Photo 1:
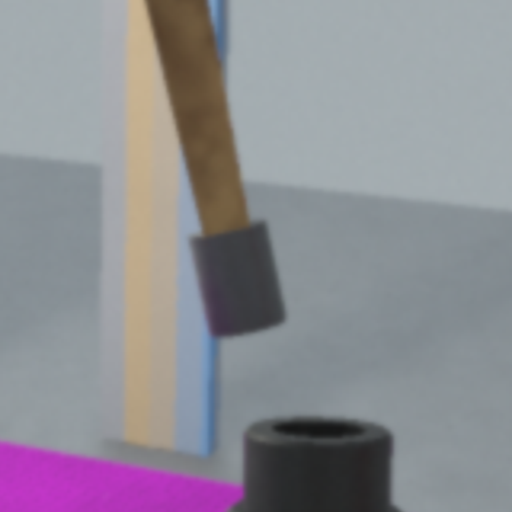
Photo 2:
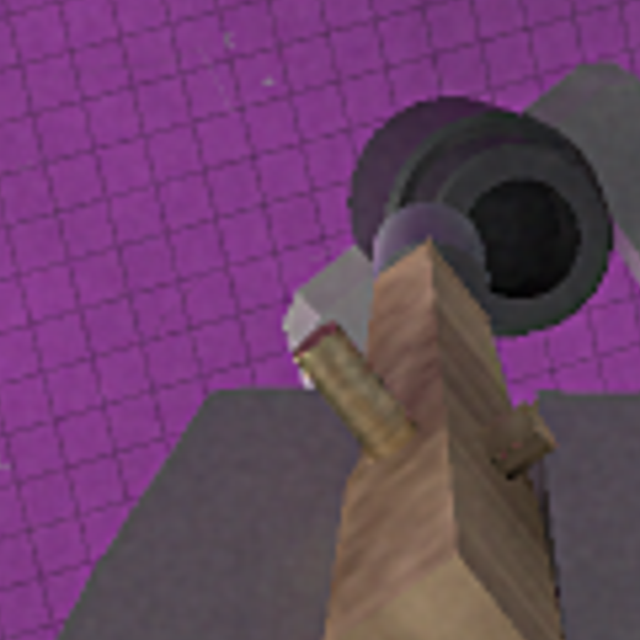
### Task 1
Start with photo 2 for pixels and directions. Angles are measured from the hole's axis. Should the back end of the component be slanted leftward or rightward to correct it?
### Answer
It should be slanted rightward.
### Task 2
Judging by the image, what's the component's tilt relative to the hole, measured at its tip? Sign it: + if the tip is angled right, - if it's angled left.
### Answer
9.6°
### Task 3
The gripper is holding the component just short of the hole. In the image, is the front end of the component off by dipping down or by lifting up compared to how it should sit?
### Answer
up
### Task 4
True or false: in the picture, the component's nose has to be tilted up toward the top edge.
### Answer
False
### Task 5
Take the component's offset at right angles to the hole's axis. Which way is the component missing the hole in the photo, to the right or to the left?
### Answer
It's missing it to the left.
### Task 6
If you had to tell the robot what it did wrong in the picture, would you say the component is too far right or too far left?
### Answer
I'd say it's too far left.
